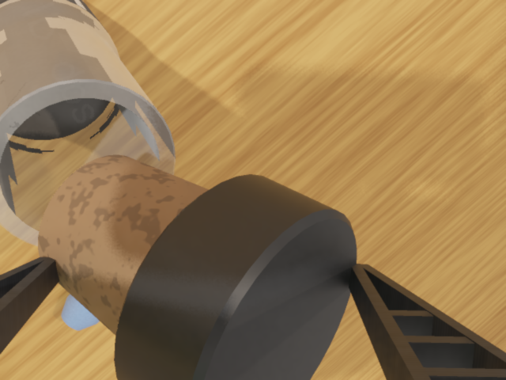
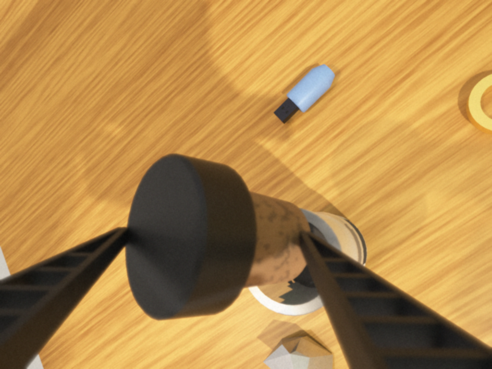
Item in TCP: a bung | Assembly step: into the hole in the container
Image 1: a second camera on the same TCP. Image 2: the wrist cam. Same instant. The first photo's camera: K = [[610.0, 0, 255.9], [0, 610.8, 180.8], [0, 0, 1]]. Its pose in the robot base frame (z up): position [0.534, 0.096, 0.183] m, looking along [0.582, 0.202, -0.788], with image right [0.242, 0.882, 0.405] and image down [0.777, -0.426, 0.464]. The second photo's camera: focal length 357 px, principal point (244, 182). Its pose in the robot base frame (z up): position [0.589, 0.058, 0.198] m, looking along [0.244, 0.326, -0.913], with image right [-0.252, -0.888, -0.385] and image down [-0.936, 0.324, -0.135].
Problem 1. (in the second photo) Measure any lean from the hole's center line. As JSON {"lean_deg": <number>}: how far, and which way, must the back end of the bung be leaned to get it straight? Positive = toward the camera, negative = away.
{"lean_deg": 26.4}

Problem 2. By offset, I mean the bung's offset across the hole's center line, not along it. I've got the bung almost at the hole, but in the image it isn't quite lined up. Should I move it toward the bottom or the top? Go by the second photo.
bottom

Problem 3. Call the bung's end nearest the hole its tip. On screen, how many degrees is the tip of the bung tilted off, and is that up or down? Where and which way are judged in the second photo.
6.7°, down

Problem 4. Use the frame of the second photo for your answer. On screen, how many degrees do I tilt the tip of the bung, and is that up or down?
6.7°, up
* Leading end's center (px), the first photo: (99, 220)
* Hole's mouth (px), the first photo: (83, 171)
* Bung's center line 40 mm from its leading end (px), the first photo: (275, 330)
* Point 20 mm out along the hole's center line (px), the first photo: (106, 228)
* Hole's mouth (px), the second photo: (288, 260)
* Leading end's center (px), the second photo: (279, 240)
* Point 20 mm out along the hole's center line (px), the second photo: (269, 264)
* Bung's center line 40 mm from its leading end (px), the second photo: (165, 233)
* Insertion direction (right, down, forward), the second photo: [0.38, 0.13, 0.91]
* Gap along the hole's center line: 0.74 cm
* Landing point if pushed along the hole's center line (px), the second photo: (286, 240)
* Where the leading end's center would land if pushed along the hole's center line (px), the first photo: (91, 200)
